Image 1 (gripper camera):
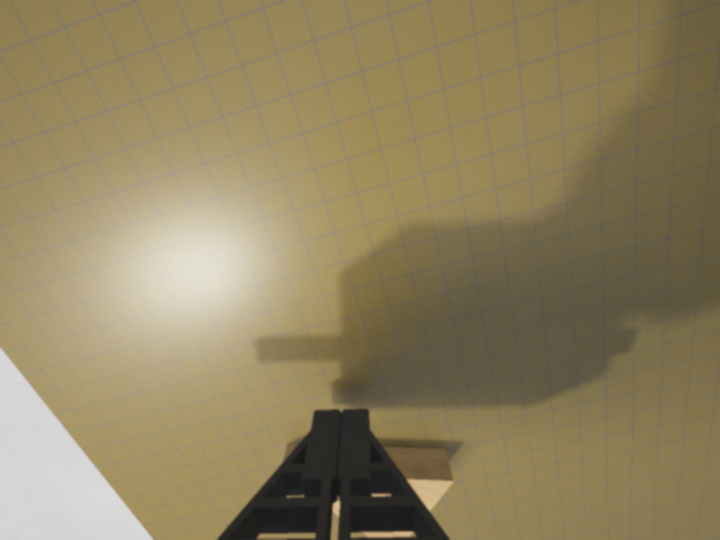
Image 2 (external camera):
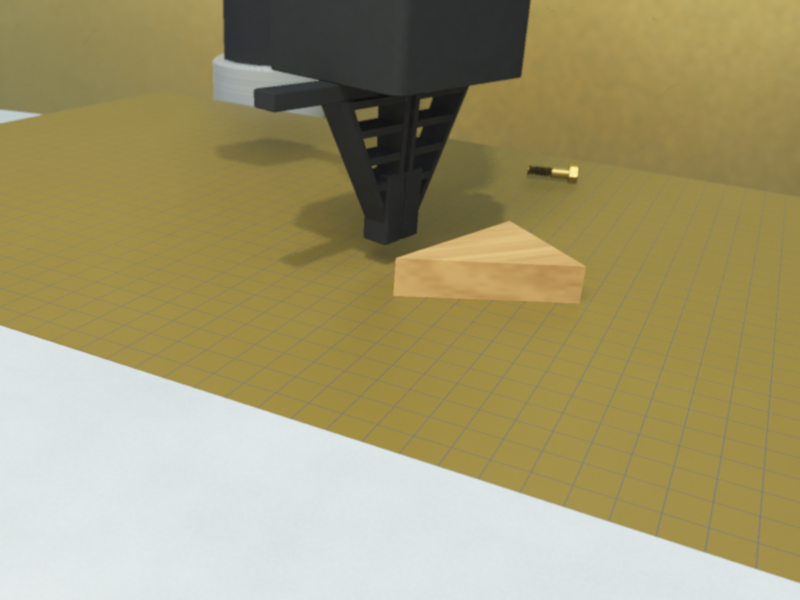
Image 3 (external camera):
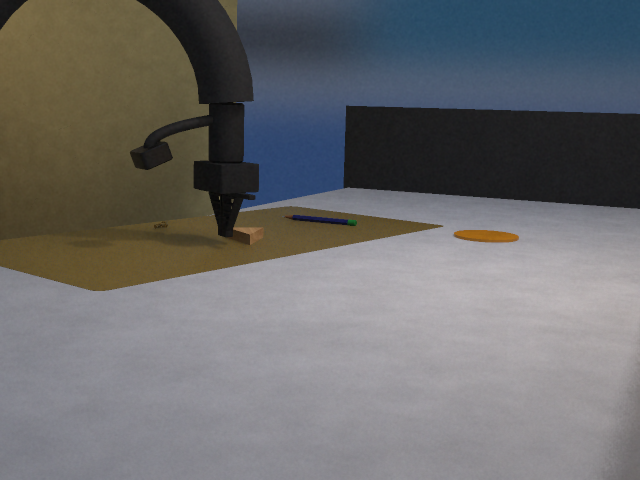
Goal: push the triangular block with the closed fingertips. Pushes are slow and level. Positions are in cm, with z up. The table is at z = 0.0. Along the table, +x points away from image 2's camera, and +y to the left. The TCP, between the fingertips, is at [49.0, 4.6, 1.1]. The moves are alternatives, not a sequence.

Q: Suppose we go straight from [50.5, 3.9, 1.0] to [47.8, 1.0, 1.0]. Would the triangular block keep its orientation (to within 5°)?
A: Yes.

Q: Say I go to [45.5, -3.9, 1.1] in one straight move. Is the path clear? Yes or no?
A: No

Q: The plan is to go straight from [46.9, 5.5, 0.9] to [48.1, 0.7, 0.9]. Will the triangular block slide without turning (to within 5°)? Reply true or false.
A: true

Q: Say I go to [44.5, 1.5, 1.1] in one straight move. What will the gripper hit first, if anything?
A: The triangular block

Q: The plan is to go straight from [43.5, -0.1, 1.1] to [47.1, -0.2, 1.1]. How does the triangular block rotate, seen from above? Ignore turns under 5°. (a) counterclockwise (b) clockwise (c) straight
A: a

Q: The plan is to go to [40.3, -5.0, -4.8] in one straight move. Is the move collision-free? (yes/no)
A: no
